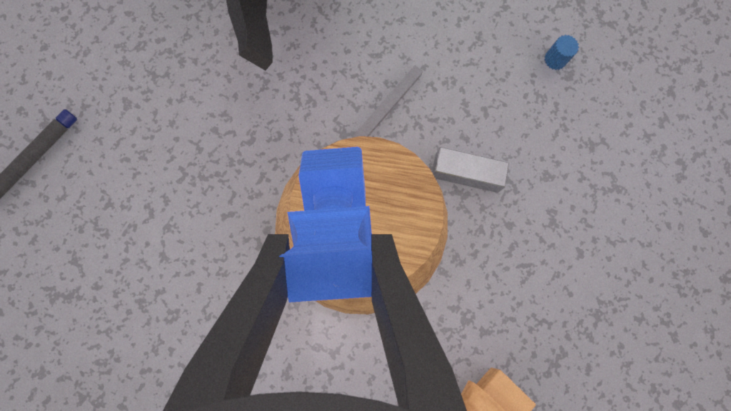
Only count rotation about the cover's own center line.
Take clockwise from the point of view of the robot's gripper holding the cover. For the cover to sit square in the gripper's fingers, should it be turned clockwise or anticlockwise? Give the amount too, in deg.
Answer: clockwise, 5°

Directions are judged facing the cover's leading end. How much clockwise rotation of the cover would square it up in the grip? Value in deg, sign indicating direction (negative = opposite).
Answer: -5

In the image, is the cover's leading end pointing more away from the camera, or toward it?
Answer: away
